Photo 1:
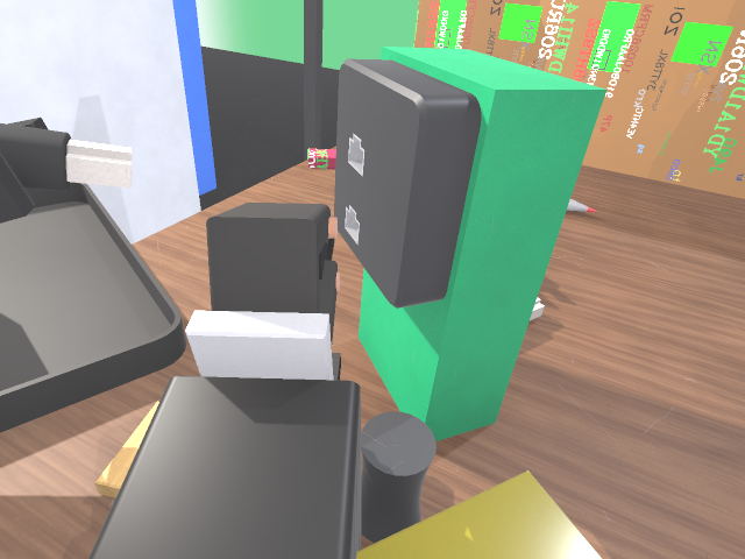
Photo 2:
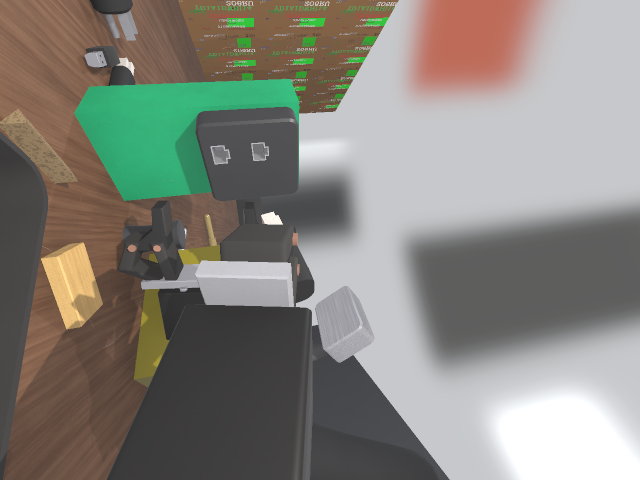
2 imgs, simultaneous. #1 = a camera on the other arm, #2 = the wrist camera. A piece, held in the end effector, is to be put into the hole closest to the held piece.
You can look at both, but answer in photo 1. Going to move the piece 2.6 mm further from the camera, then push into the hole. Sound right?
No. That move goes the wrong way. Tilt the piece's tail end 10.9° toward the bottom of the picture and 3.7° further from the camera, pivoting on its leading end. Shift the piece 2.6 mm nearer to the camera. Then guide it straight in.
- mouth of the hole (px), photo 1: (356, 156)
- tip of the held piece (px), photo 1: (131, 169)
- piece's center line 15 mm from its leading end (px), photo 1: (68, 162)
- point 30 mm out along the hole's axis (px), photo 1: (264, 161)
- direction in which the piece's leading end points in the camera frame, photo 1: [0.89, 0.02, 0.46]
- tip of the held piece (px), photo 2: (268, 220)
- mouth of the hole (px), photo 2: (258, 151)
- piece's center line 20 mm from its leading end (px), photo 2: (281, 248)
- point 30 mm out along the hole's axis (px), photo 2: (263, 180)
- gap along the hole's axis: 66.7 mm
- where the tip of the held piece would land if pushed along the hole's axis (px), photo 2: (256, 148)
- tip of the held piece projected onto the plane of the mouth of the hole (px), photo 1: (353, 156)

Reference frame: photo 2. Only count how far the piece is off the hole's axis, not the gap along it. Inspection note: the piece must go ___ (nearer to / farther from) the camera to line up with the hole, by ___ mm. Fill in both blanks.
Farther from, 2.5 mm

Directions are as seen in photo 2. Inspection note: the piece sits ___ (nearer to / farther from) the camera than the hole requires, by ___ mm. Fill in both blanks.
Nearer to, 2.5 mm
